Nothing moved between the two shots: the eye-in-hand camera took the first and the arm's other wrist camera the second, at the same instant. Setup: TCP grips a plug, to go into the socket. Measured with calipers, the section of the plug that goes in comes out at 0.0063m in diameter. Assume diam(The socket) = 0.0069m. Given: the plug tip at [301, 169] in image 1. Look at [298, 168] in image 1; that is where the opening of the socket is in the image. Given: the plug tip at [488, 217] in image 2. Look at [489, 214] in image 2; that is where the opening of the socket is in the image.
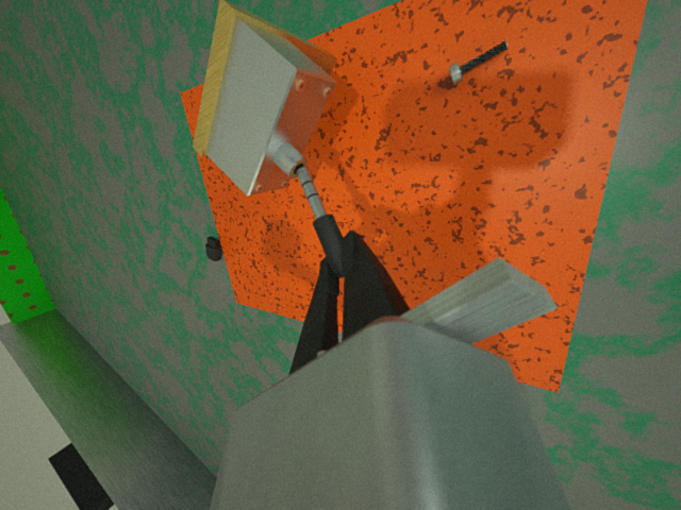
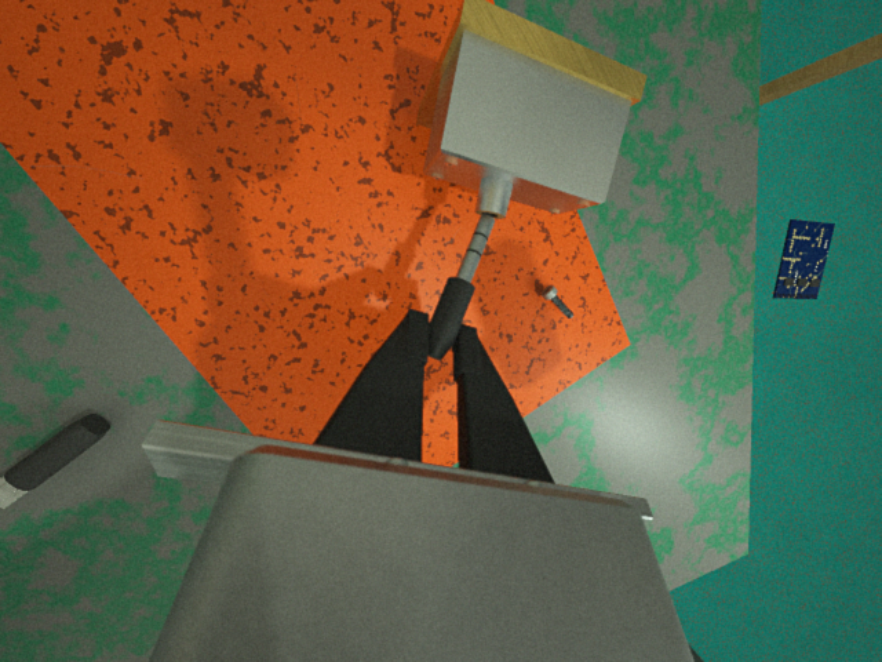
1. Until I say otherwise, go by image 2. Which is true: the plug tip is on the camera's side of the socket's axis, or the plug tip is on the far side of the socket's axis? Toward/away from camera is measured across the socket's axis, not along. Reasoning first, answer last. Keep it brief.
Image 2: leading end at [488, 217], socket at [489, 214]
Image 1: leading end at [301, 169], socket at [298, 168]
Let g be the gap along the axis, d the offset away from image 2's camera, and s the offset to the right in image 2
s ≈ -0.4 mm
In image 2 it looks 1.2 mm out along the axis: 0.98 g + 0.2 d = 1.2
In image 1 it looks -0.6 mm across the axis (down is positive): -0.76 d - 0.66 s = -0.6
Solving: g = 1.0 mm, d = 1.1 mm
Final answer: Far side

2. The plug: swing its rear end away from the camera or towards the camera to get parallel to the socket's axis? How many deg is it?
20 degrees away

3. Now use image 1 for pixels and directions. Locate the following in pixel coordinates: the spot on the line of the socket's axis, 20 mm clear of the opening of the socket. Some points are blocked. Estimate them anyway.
[325, 194]

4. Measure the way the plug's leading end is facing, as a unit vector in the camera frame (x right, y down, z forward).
[-0.39, -0.90, 0.21]

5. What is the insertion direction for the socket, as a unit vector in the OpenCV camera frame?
[-0.70, -0.69, 0.16]

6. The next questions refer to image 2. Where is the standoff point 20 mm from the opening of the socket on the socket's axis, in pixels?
[478, 265]

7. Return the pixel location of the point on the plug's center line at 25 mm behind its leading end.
[466, 272]

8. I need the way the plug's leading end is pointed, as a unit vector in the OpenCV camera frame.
[0.37, -0.91, 0.19]

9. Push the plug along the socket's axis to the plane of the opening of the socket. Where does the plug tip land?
[488, 215]

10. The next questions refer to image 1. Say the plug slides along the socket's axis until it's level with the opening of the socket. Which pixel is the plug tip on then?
[300, 168]

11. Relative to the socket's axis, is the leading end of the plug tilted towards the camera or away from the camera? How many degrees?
7 degrees away
